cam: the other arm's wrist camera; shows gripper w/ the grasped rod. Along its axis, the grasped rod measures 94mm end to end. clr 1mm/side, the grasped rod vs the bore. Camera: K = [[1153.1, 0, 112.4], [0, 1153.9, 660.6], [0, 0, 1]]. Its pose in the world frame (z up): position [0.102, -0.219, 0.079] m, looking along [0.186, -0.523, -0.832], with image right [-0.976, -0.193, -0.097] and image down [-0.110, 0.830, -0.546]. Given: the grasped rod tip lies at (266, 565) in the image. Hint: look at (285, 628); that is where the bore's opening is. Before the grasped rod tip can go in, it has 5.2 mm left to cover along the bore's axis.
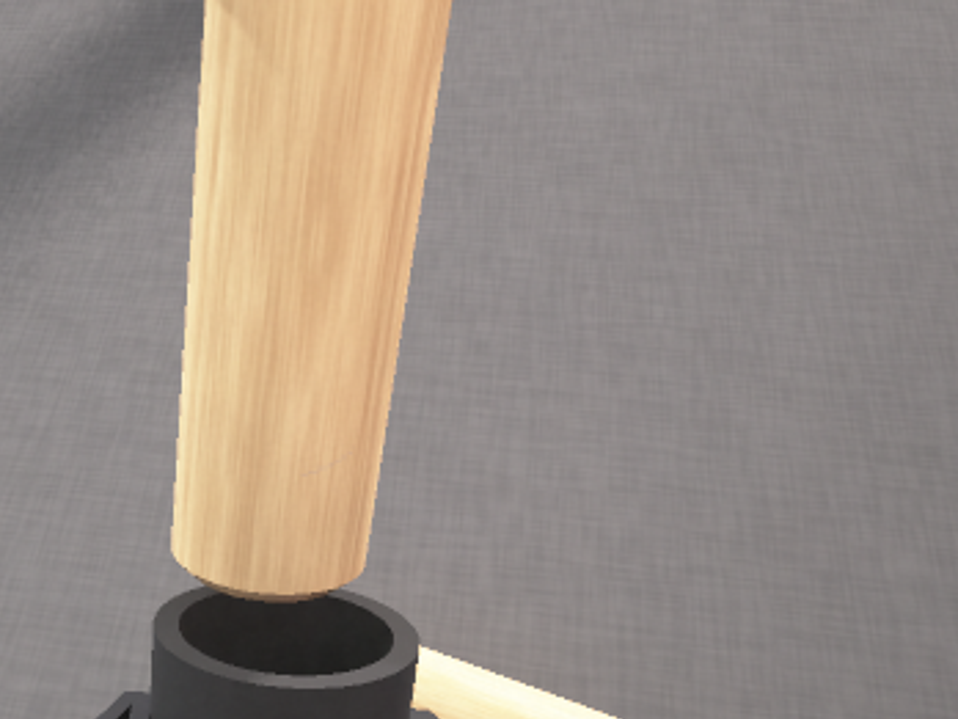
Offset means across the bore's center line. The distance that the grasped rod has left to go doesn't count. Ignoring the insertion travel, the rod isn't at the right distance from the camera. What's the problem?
It's too far from the camera.
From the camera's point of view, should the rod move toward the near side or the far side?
Toward the near side.
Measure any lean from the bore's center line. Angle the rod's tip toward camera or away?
toward
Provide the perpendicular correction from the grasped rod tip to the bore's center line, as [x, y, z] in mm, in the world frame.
[-3.5, 6.4, 3.9]
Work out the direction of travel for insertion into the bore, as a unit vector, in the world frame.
[0.00, 0.53, -0.85]
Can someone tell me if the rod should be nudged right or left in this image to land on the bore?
It should be nudged right.
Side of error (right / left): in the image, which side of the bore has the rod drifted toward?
Left
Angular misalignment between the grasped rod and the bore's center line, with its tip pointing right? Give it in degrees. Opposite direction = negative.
-1
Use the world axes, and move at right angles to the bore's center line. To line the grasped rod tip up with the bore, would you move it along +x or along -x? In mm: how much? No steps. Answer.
3 mm -x
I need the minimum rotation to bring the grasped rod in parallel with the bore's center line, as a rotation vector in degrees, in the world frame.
[4, 1, 1]
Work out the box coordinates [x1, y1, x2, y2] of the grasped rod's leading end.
[186, 533, 346, 601]
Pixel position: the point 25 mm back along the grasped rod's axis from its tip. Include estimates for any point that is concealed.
(286, 372)
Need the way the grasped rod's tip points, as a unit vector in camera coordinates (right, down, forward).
[-0.03, 0.87, 0.50]
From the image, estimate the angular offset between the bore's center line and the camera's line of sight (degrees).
66
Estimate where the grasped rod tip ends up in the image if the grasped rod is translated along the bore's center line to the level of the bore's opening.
(262, 603)
